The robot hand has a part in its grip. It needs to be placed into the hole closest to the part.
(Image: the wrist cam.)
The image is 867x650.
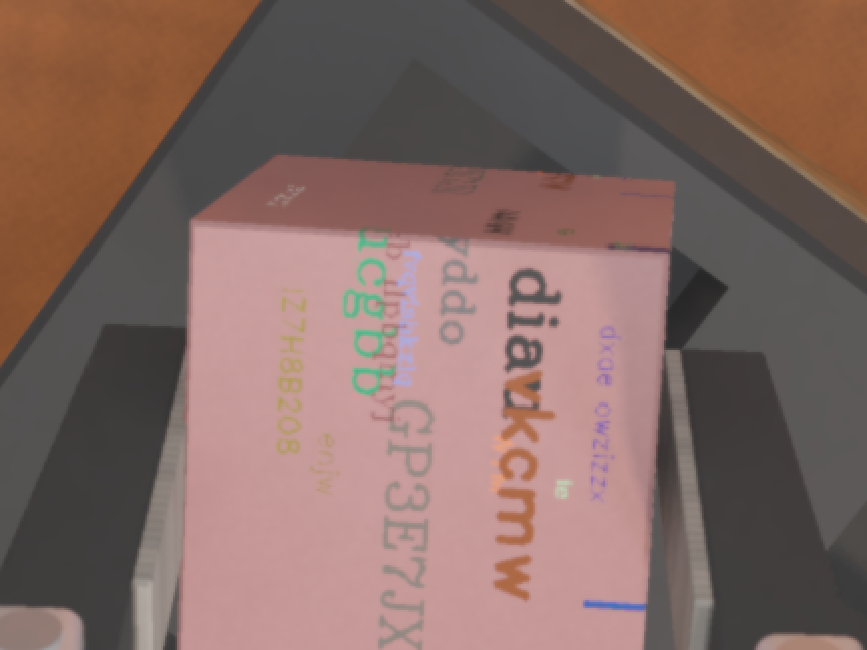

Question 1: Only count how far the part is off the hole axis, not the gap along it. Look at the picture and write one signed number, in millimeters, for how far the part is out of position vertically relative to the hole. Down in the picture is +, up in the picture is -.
+0.7 mm
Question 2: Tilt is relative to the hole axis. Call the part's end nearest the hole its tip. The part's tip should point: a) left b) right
a
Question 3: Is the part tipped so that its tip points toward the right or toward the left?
Its tip points toward the right.
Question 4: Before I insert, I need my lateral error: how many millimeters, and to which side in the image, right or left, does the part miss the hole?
1.2 mm, right
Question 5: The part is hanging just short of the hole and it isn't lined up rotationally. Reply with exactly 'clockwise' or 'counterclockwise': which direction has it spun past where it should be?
counterclockwise
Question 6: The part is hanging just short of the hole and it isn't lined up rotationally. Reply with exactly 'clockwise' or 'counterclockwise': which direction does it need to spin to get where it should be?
clockwise
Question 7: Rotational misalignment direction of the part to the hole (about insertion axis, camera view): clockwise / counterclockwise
counterclockwise
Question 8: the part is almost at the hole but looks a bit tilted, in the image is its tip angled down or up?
its tip is angled down.
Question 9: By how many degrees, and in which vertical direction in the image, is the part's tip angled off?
1.8° down
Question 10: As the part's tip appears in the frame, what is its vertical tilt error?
Tip tilted down
